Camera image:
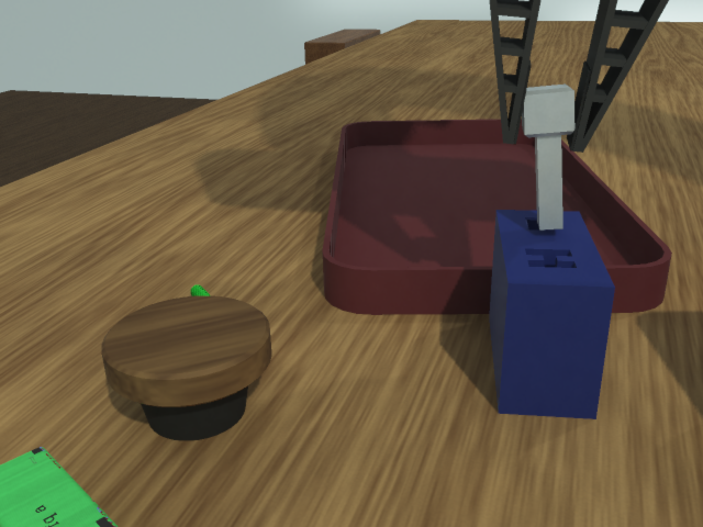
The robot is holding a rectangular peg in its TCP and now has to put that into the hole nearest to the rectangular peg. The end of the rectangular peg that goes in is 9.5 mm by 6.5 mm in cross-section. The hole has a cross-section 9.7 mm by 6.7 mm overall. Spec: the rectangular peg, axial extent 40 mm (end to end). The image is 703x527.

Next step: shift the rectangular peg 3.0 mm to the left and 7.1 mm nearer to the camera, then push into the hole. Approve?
Not yet. That move goes the wrong way. Tilt the rectangular peg's tail end 6° to the right and 5° nearer to the camera, pivoting on its lower end. Move the rectangular peg 3.0 mm to the left and 7.1 mm further from the camera. Then guide it straight in.

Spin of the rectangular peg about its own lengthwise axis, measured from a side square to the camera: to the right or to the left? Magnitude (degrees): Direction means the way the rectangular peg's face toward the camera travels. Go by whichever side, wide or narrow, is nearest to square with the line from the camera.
5° right
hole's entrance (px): (539, 223)
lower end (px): (549, 225)
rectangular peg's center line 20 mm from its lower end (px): (548, 158)
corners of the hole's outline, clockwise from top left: (526, 218), (548, 218), (552, 229), (529, 229)
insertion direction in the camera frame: [0.02, 0.91, 0.41]
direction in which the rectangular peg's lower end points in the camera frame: [0.11, 0.95, 0.29]
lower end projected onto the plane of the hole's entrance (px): (549, 232)
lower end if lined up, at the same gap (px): (540, 217)
